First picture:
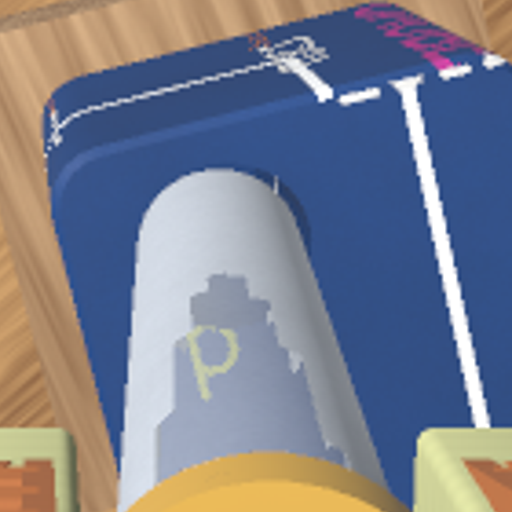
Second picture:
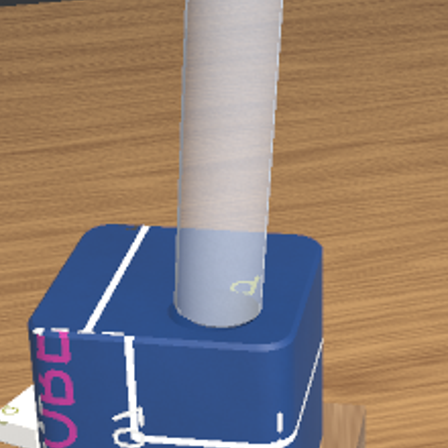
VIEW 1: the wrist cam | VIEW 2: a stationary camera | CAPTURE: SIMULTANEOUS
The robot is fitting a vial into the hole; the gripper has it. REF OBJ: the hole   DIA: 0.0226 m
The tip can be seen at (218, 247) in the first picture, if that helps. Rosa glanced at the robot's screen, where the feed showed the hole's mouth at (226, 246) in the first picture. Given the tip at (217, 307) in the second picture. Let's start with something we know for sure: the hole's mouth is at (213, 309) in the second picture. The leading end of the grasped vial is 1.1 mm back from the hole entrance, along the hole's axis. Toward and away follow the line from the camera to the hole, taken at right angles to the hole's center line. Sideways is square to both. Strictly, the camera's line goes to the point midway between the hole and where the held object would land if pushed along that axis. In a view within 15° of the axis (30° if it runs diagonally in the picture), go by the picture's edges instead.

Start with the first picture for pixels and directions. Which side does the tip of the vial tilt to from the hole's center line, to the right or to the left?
Right

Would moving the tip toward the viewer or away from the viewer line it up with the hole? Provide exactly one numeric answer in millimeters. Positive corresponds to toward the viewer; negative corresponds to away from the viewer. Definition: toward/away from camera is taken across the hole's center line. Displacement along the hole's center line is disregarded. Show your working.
The first picture: tip at (218, 247), hole at (226, 246)
The second picture: tip at (217, 307), hole at (213, 309)
Let g be the gap along the axis, d the offset away from the first picture's camera, and s the offset to the right in the first picture
s ≈ -1.0 mm
In the first picture it looks -0.4 mm out along the axis: 0.29 g + 0.96 d + 0.01 s = -0.4
In the second picture it looks 0.6 mm out along the axis: 0.89 g + 0.46 d = 0.6
Solving: g = 1.0 mm, d = -0.7 mm
Final answer: -0.7

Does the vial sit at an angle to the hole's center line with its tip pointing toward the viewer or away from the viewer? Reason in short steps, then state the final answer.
Tip at (218, 247)
50 mm back along its center line: (233, 362)
If it were straight, that would be at (280, 375)
The difference has a component of 31.3 px toward the viewer
At about 9.37 px/mm, that's 31.3 / 9.37 = 3.3 mm
Its tail end leans asin(3.3 / 50) = 4° that way, so its tip points away from the viewer
Final answer: Away
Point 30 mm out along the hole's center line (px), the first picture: (261, 315)
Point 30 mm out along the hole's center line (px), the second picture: (209, 196)
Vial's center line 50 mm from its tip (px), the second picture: (227, 118)
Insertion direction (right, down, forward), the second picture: [0.00, 0.87, 0.49]
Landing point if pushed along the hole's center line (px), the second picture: (217, 311)
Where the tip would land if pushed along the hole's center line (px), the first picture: (217, 245)
